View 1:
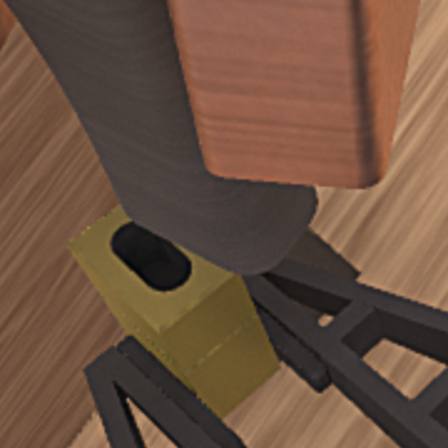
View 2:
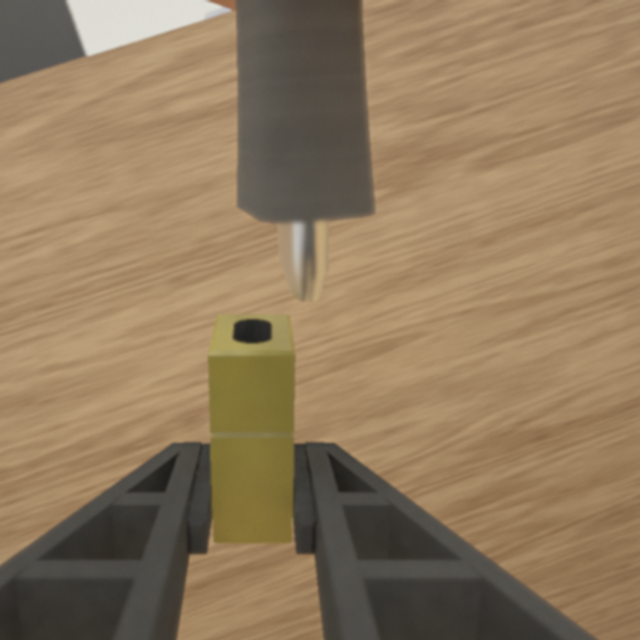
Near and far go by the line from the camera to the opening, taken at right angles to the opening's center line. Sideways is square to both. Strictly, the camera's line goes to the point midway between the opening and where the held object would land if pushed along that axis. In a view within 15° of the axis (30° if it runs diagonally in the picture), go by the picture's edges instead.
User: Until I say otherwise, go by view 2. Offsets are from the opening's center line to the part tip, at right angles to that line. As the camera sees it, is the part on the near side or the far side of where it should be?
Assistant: the near side
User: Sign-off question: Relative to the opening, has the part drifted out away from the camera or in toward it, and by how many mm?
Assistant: In toward the camera, 8.9 mm
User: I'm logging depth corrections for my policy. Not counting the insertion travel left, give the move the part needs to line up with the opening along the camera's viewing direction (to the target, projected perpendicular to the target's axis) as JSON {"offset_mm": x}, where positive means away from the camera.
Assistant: {"offset_mm": 8.9}
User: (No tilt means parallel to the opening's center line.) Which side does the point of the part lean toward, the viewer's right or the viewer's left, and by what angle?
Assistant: The viewer's right, 3°
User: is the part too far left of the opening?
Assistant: no
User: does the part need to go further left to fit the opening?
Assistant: yes
